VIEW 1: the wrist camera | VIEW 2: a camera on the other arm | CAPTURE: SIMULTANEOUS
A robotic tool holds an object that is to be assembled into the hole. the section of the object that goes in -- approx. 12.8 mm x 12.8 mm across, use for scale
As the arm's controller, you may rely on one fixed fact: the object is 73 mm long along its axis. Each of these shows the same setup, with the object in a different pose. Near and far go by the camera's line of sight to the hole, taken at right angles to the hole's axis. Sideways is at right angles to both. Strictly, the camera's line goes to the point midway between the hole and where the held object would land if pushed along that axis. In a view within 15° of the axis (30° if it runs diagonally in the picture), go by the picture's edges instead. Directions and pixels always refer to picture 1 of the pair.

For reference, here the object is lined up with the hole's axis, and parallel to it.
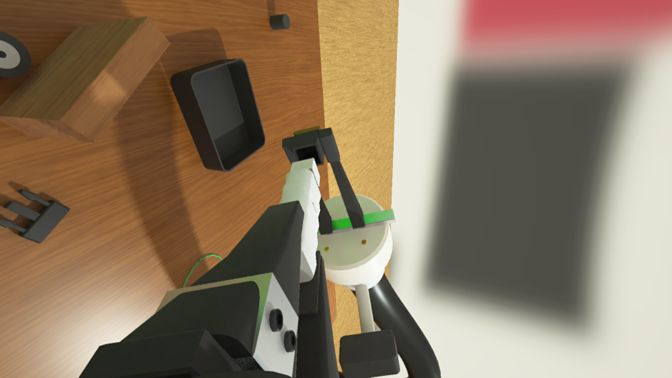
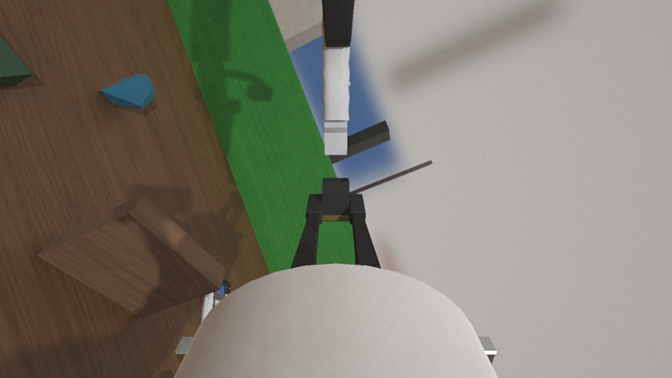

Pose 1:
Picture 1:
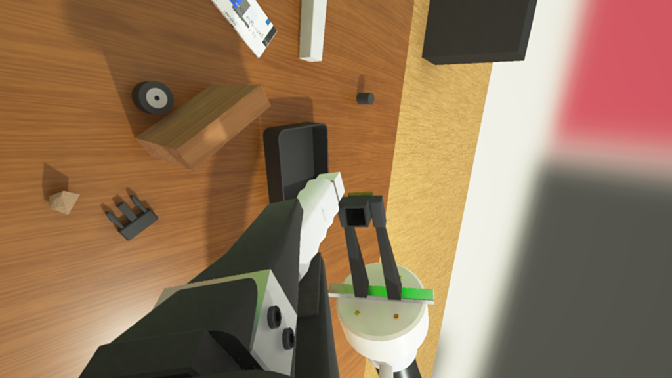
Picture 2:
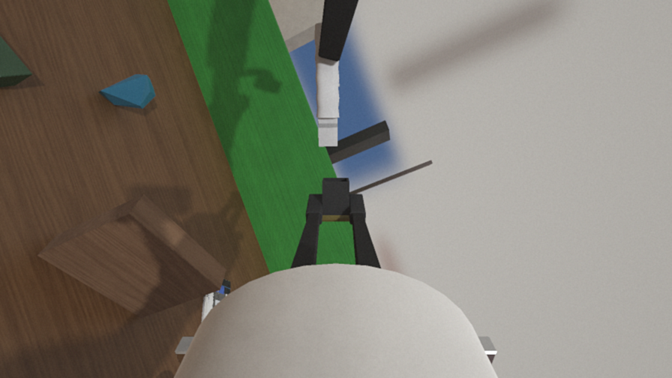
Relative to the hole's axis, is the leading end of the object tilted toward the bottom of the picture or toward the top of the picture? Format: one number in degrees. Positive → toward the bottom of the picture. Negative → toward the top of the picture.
-5.4

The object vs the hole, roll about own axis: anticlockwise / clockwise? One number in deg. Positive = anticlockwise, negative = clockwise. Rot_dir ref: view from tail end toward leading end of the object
3.5

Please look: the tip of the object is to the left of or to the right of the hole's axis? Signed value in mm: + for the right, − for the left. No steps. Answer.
-10.6

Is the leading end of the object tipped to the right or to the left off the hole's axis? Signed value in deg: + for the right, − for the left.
-0.6
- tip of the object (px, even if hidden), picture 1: [332, 182]
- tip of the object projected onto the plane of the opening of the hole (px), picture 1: [340, 172]

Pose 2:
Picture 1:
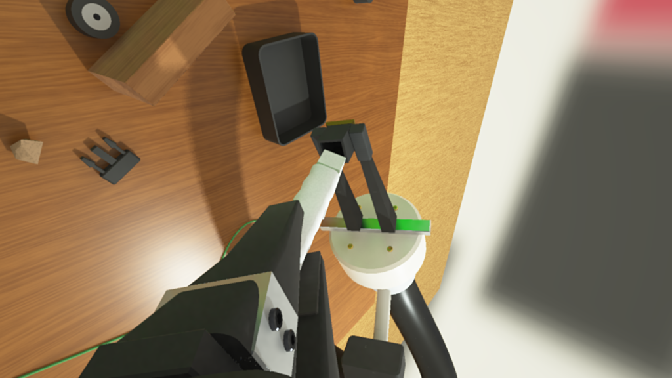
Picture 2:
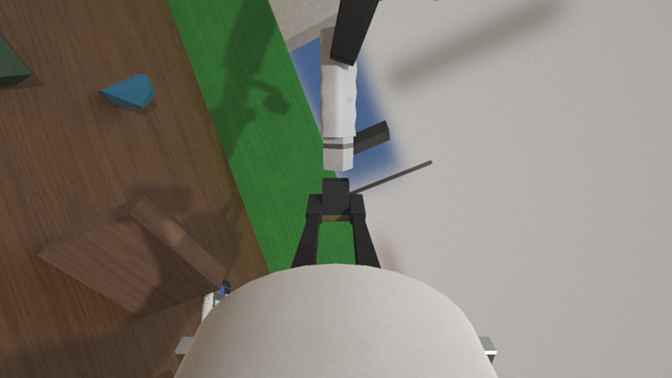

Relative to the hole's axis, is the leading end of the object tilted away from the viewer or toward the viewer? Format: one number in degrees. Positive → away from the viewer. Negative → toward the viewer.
-1.7

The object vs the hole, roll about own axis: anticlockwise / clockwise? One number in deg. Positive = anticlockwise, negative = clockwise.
-29.2

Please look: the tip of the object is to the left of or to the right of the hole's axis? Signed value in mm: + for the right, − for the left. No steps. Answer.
2.8

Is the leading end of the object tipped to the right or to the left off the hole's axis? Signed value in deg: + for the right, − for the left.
-1.5
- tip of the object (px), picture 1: [332, 161]
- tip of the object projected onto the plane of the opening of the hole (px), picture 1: [336, 155]
